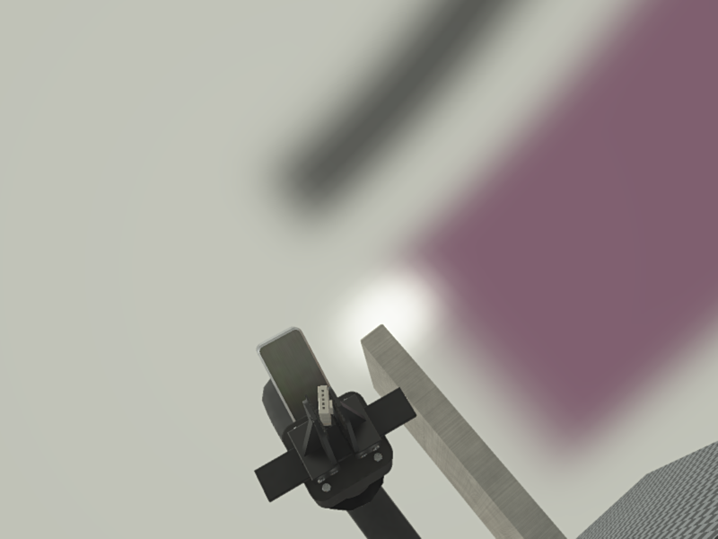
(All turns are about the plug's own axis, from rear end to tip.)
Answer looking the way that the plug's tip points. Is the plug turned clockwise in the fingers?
no
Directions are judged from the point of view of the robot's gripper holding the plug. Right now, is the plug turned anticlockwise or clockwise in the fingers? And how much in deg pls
25.1° anticlockwise
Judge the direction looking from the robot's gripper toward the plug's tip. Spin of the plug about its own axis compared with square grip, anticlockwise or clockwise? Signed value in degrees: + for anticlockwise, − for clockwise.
25.1
